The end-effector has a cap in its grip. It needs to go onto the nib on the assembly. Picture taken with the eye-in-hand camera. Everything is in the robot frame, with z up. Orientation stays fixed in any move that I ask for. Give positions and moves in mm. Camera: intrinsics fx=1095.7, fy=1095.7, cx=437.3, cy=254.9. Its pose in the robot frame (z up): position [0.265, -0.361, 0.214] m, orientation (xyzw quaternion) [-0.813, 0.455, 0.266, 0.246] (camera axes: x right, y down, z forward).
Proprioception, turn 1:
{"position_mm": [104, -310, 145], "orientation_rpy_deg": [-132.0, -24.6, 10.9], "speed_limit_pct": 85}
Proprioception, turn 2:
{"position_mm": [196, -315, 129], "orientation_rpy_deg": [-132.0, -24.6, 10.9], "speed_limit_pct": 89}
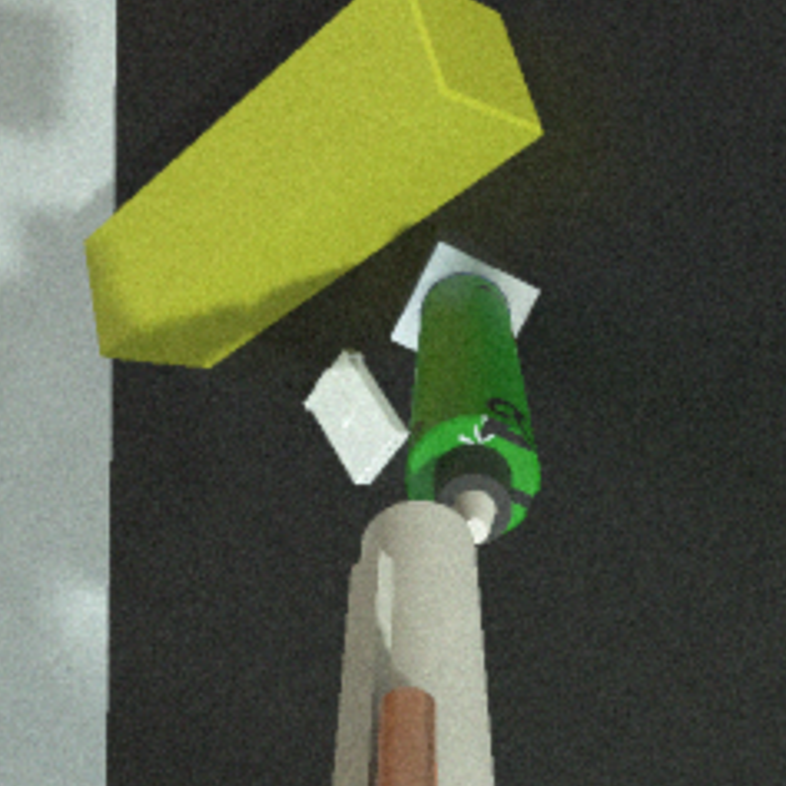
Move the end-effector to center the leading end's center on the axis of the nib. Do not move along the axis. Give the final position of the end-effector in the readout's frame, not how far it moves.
[199, -320, 124]
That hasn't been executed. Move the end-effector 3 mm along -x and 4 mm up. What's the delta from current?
[-3, 0, 4]
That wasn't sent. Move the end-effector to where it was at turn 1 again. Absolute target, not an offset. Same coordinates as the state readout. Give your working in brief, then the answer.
Now at [196, -315, 129]
Move by [-92, 5, 16]
x: 196 - 92 = 104
y: -315 + 5 = -310
z: 129 + 16 = 145
Final answer: [104, -310, 145]
